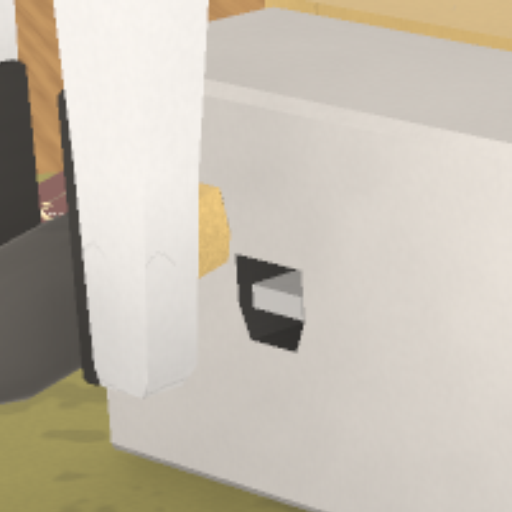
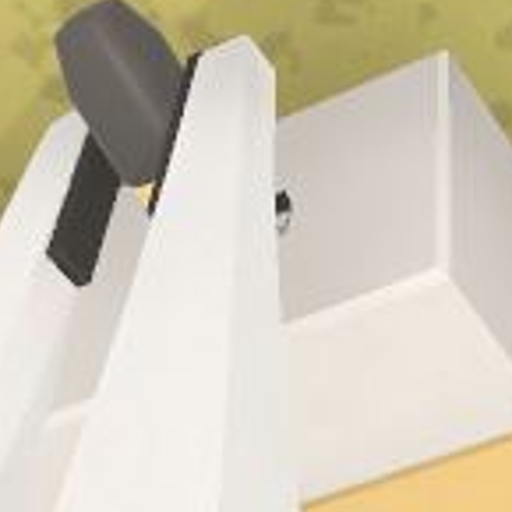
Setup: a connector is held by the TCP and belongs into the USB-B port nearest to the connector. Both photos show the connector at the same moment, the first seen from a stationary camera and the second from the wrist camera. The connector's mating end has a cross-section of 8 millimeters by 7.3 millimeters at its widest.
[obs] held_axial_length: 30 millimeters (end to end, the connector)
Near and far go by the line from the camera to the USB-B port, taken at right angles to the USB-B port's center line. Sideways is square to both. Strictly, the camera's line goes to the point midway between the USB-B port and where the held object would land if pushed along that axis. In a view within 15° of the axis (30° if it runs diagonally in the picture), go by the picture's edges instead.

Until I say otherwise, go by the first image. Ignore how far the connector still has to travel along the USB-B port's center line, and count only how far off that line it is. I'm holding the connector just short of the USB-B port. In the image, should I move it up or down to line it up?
down

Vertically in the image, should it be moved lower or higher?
Lower

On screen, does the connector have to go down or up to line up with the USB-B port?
Down

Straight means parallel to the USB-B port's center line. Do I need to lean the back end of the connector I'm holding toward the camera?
Yes.

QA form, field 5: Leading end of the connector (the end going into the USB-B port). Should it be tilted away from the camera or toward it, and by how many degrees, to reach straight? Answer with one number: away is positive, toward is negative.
5°

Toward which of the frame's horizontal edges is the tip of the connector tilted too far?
Toward the top edge

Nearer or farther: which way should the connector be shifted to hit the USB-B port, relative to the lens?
Farther

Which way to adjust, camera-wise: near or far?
Far.
